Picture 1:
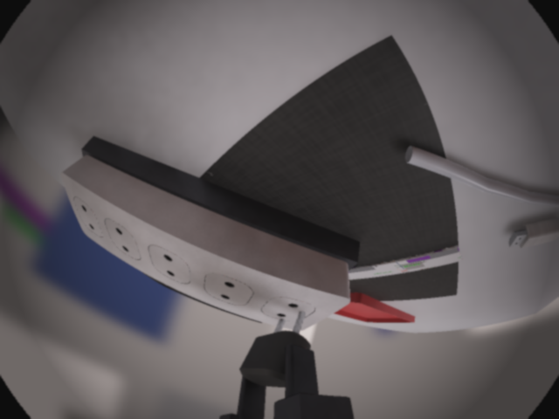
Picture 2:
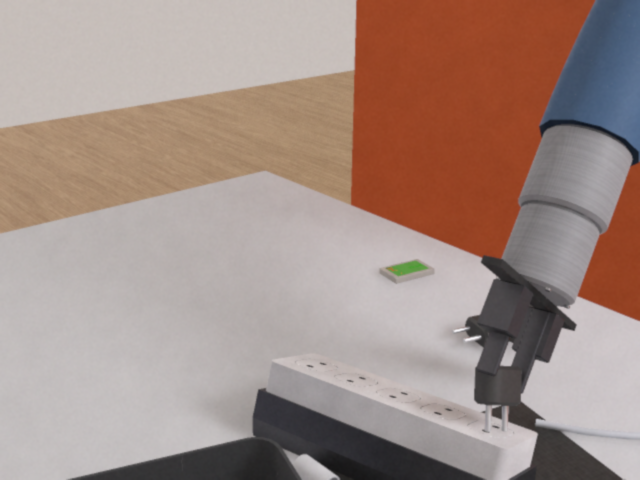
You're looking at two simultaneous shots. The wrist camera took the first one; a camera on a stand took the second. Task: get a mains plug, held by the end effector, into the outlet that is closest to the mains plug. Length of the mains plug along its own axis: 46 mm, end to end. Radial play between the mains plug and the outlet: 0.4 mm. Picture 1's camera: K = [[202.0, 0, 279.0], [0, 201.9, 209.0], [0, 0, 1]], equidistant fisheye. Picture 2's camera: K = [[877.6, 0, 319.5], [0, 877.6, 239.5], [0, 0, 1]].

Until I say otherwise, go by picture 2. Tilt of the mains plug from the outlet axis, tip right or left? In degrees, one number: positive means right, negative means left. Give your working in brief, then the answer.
Tip at (496, 431)
30 mm back along its center line: (497, 388)
If it were straight, that would be at (505, 390)
The difference has a component of 8.3 px left
At about 1.47 px/mm, that's 8.3 / 1.47 = 5.6 mm
Its back end leans asin(5.6 / 30) = 11° that way, so its tip points right
Answer: 11
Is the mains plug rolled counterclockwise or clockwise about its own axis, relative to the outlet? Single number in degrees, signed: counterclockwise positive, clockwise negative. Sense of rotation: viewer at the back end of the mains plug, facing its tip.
-17
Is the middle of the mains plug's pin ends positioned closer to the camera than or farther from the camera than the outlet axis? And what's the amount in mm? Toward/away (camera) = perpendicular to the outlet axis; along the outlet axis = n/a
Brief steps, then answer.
Picture 2: tip at (496, 431), outlet at (490, 429)
Picture 1: tip at (292, 316), outlet at (287, 310)
Let g be the gap along the axis, d the offset away from picture 2's camera, and s the offset to the right in picture 2
s ≈ 3.9 mm
In picture 2 it looks -0.6 mm out along the axis: 0.97 g + 0.26 d = -0.6
In picture 1 it looks 3.3 mm out along the axis: 0.92 g - 0.39 d = 3.3
Solving: g = 1.0 mm, d = -6.1 mm
Answer: 6.1 mm closer
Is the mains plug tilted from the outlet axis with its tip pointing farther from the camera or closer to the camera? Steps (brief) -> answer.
If it were straight, the mains plug would be seen about 75° from end-on
It's seen about 86° from end-on
Its back end leans 86 - 75 = 11° farther from the camera, so its tip points closer to the camera
Answer: closer
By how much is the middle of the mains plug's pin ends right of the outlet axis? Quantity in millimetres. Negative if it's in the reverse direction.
3.9
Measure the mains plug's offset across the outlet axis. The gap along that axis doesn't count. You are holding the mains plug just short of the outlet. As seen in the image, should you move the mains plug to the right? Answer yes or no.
No
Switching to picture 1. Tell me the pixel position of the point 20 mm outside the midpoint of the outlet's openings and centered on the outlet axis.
(281, 341)
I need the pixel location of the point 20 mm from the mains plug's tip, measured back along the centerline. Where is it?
(281, 342)
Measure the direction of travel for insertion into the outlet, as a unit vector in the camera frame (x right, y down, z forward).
[0.16, -0.61, 0.77]
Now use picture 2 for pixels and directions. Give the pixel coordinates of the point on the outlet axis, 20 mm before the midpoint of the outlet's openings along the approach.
(497, 402)
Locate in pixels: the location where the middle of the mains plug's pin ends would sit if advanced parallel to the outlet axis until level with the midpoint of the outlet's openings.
(495, 432)
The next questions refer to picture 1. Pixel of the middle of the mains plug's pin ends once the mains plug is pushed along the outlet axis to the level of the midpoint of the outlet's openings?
(292, 315)
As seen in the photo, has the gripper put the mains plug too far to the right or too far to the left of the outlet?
It has put it too far to the right.
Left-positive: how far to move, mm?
3.7 mm
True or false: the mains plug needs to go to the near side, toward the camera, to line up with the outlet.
True
